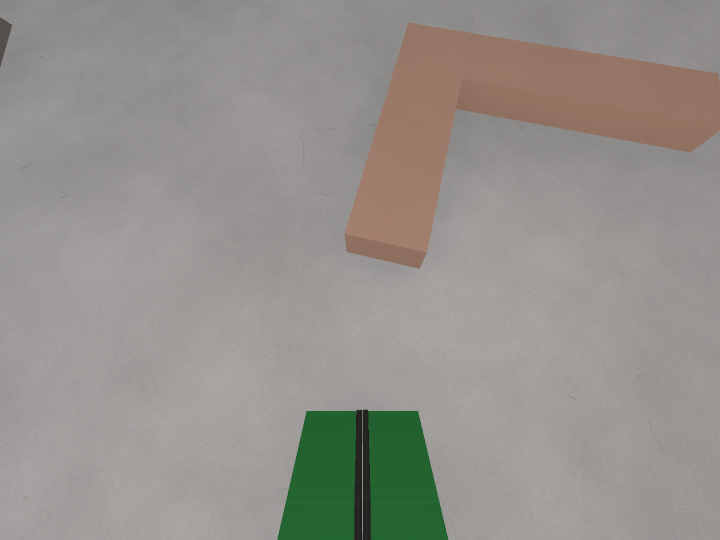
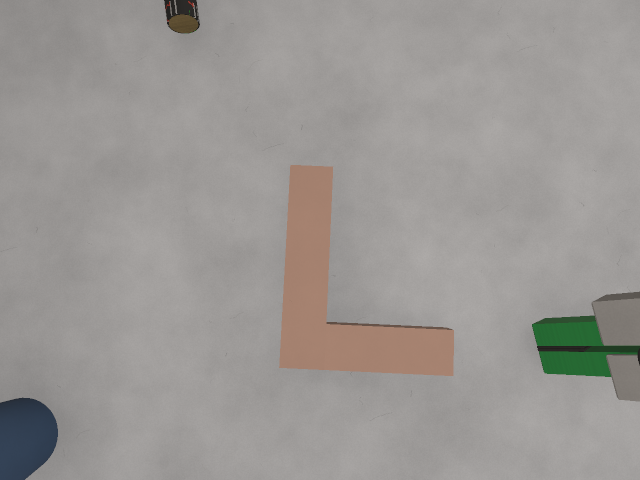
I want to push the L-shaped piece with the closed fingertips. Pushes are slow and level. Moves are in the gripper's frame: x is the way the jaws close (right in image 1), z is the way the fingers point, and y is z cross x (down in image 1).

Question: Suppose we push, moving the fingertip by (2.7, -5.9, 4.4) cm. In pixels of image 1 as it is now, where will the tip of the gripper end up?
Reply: (439, 203)

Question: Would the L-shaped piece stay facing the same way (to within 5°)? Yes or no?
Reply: Yes
